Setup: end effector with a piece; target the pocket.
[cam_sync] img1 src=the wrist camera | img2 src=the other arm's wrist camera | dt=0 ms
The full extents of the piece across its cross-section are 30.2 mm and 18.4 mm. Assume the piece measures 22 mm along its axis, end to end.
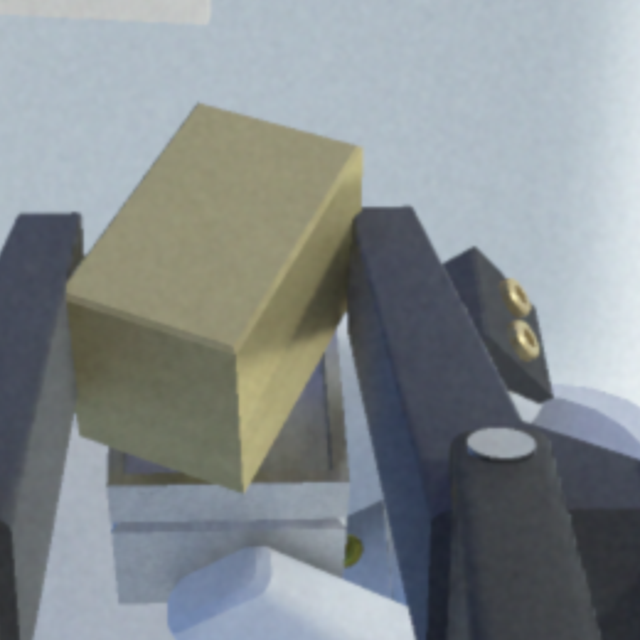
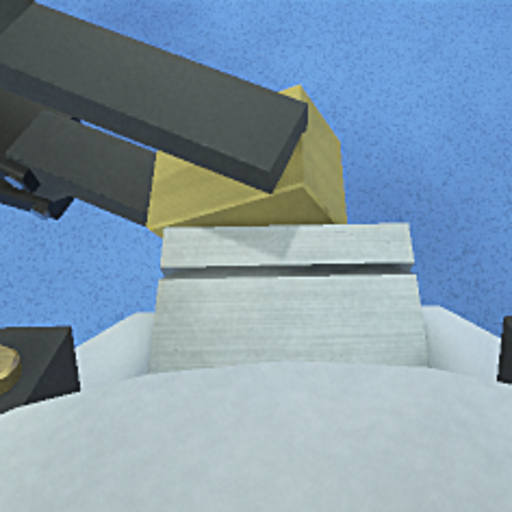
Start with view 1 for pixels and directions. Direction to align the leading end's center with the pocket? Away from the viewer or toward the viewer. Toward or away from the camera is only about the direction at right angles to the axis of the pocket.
Away
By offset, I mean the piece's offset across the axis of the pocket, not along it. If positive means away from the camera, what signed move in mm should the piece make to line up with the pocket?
+6.7 mm
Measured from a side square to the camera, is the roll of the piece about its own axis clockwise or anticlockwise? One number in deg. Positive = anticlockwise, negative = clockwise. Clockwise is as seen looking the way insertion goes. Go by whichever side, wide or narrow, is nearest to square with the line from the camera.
-28
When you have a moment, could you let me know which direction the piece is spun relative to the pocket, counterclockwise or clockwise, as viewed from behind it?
Clockwise
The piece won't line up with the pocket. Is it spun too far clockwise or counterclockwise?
It's spun 26° too far clockwise.
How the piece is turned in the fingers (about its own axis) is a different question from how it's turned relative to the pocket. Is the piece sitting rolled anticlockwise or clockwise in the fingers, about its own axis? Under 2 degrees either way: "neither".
Clockwise
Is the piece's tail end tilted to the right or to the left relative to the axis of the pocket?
Left
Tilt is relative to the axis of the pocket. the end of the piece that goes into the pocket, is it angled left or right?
right
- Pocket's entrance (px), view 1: (225, 351)
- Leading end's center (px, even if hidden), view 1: (224, 363)
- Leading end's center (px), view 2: (248, 232)
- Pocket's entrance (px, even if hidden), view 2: (287, 260)
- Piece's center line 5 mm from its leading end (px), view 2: (249, 208)
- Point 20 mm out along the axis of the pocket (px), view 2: (285, 162)
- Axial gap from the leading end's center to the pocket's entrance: 5.5 mm
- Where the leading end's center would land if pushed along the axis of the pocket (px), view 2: (247, 261)
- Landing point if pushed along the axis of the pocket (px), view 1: (224, 397)
